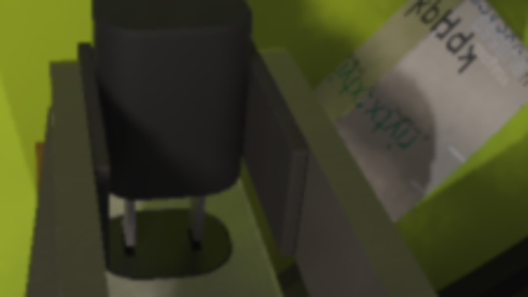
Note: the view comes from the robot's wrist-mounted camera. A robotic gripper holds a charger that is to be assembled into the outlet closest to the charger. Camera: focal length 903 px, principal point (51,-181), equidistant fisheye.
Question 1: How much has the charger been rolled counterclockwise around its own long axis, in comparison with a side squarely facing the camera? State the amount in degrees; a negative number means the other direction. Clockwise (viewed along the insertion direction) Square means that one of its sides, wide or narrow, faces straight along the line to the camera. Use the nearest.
+9
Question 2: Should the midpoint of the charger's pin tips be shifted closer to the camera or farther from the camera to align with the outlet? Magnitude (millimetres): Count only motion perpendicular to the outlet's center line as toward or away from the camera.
0.0 mm
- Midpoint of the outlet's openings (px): (161,242)
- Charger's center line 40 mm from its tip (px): (169,51)
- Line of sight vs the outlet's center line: 50°
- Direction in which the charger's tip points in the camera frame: [0.02, 0.97, 0.23]
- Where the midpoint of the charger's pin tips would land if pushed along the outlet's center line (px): (161,242)
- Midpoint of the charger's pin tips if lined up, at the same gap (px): (162,234)
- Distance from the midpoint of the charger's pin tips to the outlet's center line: 0.0 mm
